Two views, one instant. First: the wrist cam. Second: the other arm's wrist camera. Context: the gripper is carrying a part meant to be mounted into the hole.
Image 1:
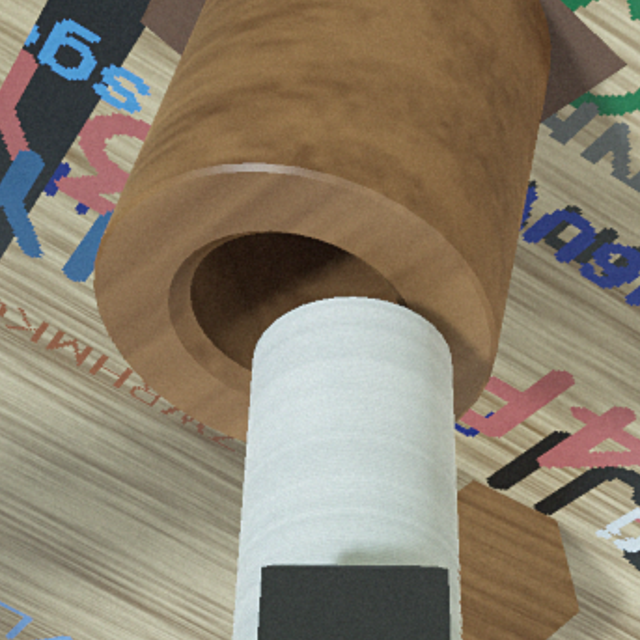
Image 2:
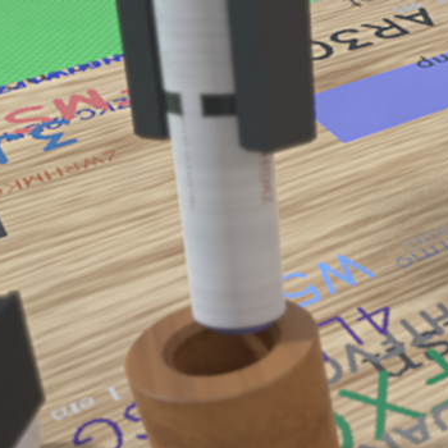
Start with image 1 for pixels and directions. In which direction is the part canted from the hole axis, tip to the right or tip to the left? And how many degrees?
Left, 10.1 degrees

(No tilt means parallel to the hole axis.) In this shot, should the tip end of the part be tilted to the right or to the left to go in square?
It should be tilted to the right.
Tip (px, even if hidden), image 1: (352, 347)
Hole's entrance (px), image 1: (291, 325)
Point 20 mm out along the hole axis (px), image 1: (227, 535)
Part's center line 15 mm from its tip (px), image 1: (350, 507)
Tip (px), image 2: (240, 321)
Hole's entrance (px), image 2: (221, 342)
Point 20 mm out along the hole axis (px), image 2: (192, 228)
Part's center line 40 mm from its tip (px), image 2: (215, 62)
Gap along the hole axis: 1.1 mm
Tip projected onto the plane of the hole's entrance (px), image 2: (242, 327)
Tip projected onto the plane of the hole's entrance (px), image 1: (355, 337)

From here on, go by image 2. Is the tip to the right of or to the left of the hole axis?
Right

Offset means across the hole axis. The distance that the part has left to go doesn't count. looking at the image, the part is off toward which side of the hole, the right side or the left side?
the right side
